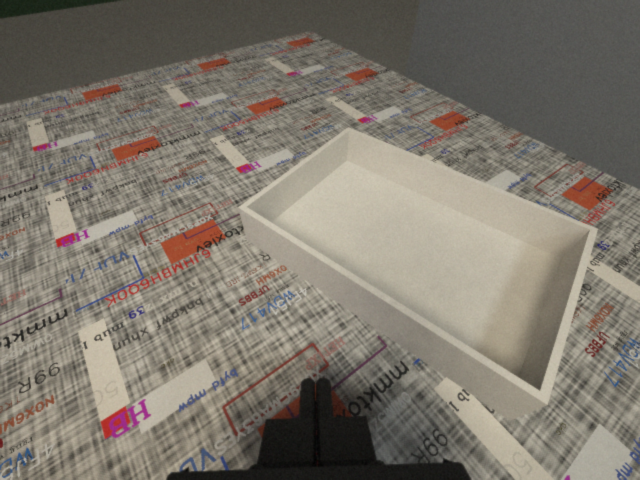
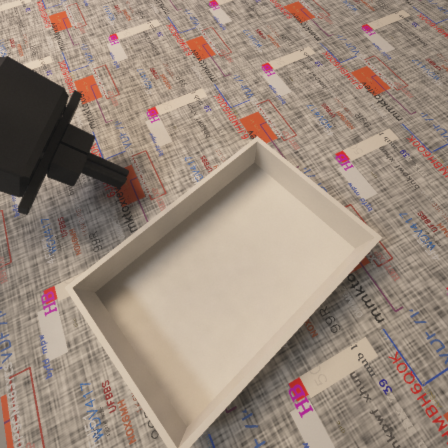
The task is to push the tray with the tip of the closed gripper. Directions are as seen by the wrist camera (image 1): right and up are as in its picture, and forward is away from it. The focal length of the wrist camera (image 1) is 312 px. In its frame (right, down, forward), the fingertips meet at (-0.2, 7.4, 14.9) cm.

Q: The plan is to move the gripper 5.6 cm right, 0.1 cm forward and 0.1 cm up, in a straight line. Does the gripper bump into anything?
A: No.

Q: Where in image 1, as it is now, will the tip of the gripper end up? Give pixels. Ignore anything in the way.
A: (432, 391)

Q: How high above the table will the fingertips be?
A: 2.1 cm
